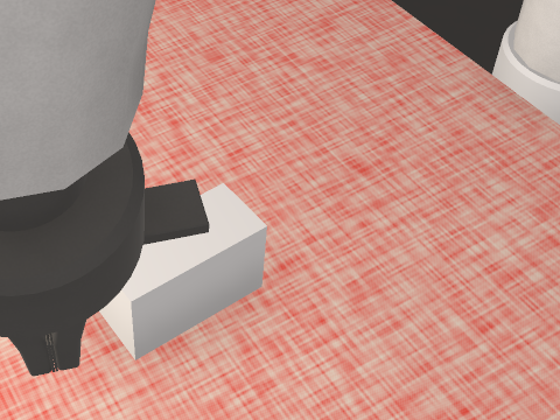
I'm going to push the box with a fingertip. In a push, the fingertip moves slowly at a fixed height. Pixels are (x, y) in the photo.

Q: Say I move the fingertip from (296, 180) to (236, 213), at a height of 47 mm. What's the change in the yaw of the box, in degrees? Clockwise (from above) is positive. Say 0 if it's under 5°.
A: 0
